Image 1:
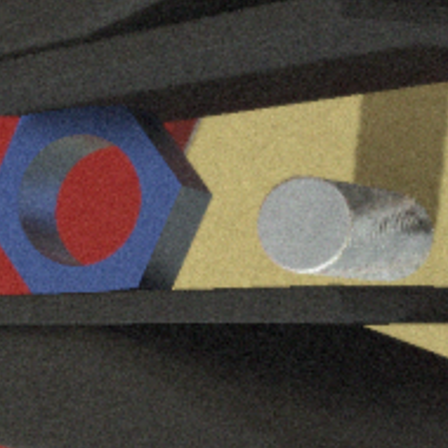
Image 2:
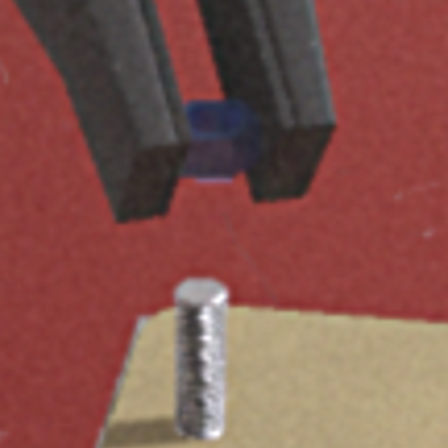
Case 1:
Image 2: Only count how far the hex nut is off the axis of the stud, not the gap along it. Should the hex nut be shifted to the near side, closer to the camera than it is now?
No

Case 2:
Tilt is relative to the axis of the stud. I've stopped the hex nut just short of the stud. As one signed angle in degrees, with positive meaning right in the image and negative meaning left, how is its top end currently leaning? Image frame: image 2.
-3°

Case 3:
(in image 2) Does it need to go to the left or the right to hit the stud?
left
